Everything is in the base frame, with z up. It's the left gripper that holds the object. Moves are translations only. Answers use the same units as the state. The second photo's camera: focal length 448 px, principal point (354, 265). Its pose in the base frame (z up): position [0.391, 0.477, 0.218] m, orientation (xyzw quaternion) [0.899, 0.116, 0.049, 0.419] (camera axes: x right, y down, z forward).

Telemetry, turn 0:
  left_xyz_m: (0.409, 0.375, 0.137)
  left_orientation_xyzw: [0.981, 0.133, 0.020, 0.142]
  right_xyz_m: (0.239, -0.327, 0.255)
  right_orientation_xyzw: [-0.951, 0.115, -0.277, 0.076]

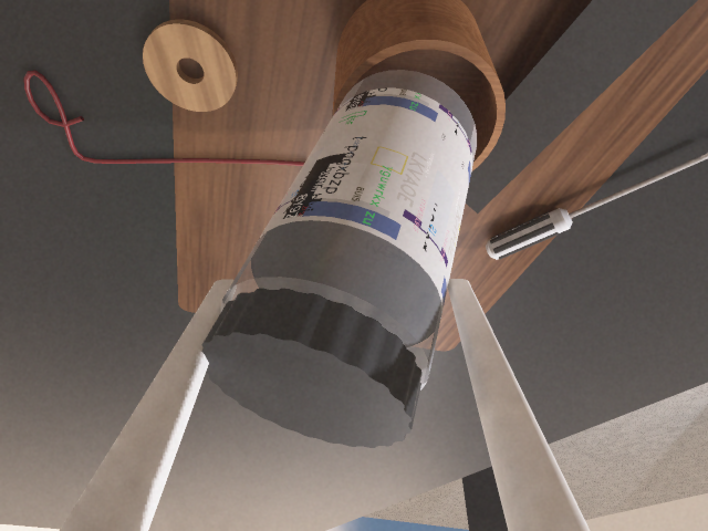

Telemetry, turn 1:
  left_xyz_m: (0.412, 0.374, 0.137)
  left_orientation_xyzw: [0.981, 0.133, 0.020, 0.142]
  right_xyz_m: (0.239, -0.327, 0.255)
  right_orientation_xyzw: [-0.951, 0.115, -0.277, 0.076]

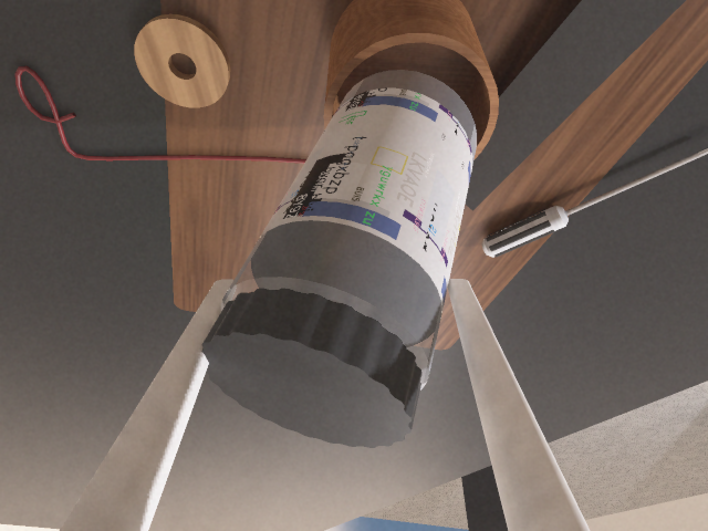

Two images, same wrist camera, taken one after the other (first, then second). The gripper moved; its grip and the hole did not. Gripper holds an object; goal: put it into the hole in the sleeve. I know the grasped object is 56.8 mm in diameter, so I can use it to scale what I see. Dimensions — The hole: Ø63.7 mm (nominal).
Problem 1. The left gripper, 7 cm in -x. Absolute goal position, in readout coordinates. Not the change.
(0.342, 0.374, 0.137)
